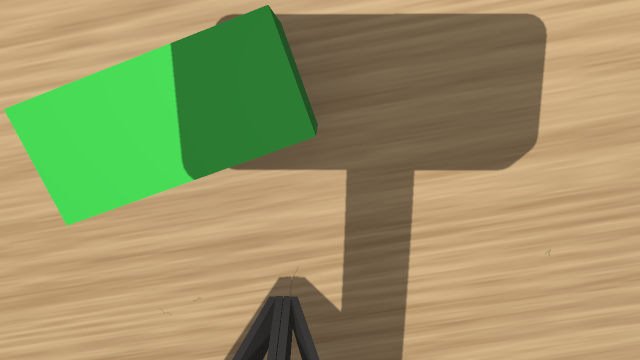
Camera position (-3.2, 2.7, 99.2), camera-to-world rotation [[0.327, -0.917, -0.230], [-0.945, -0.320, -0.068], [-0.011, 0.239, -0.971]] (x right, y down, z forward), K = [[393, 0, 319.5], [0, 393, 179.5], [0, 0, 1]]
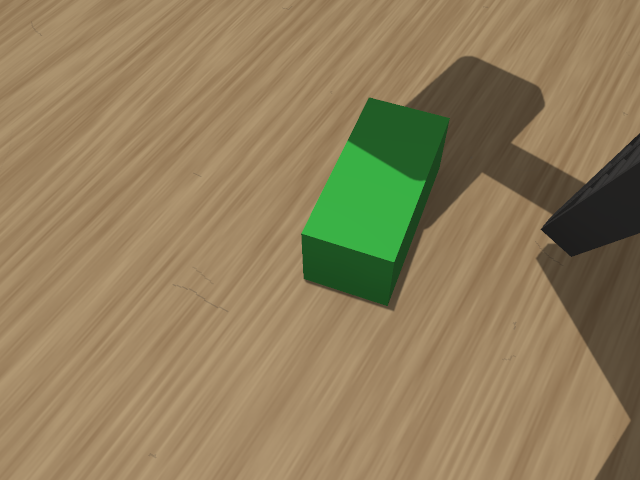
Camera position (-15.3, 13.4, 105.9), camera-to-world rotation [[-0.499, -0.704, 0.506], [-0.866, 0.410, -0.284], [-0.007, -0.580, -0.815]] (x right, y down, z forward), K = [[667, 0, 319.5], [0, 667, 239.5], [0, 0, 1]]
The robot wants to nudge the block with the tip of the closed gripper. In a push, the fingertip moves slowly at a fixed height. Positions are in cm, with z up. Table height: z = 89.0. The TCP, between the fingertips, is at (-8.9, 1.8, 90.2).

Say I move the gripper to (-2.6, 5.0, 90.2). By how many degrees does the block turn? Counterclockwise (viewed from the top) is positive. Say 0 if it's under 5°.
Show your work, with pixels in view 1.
The push goes from (284, 312) to (234, 17).
In view 1, it goes mostly up.
The center of mass is at (180, 118).
The push's line passes right of the center of mass.
Pushing up, right of the center of mass, turns it counterclockwise.
Answer: 51

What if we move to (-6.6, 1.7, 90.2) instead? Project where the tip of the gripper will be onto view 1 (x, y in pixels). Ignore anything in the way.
(317, 234)

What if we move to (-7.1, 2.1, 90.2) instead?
(296, 244)
